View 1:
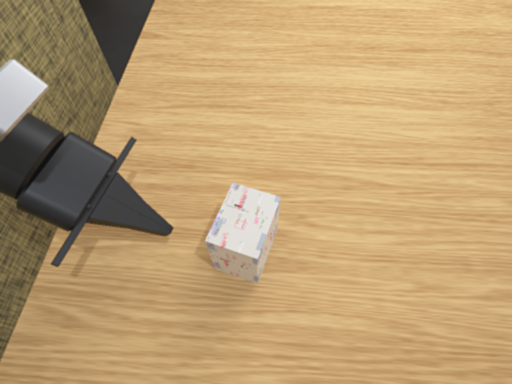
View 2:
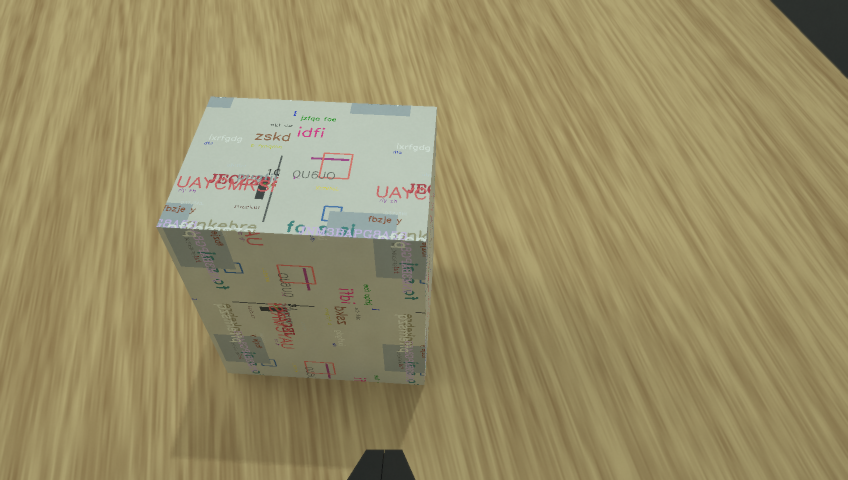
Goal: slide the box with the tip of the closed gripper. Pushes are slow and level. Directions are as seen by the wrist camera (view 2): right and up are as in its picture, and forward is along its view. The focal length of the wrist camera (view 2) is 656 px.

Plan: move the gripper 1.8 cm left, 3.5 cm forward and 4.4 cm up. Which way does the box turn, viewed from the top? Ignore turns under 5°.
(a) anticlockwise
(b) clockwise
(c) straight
c

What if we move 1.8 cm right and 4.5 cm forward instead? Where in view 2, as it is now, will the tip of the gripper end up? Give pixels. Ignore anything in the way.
(456, 419)

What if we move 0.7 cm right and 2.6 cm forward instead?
(417, 439)

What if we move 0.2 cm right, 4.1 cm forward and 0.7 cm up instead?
(401, 399)

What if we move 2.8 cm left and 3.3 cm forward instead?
(290, 431)
